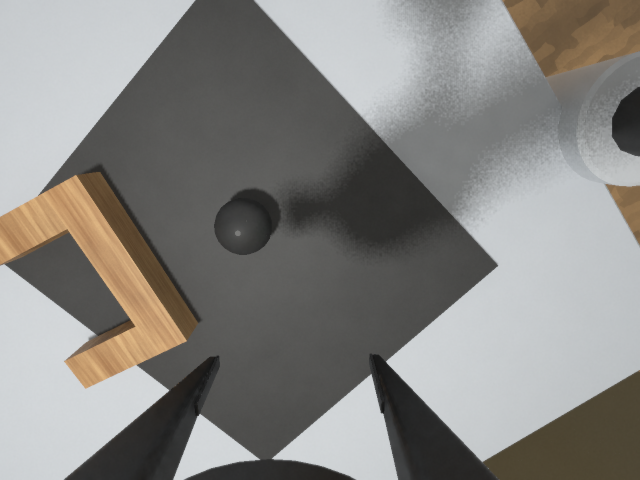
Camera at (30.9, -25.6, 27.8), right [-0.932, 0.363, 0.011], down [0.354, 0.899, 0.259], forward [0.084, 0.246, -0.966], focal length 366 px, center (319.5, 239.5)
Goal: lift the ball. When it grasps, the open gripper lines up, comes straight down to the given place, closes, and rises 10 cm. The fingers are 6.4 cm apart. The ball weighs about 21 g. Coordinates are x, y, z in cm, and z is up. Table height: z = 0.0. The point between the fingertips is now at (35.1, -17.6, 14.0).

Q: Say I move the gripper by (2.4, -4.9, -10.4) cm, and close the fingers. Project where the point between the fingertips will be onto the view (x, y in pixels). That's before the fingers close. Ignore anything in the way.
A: (242, 223)

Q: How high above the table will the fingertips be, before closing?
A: 3.6 cm

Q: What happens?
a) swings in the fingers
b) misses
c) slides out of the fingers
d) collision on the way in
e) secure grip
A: c

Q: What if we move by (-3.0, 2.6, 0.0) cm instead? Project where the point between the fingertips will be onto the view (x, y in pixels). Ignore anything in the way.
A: (379, 385)

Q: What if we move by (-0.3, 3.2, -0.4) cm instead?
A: (327, 409)

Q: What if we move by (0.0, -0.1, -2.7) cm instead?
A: (296, 326)
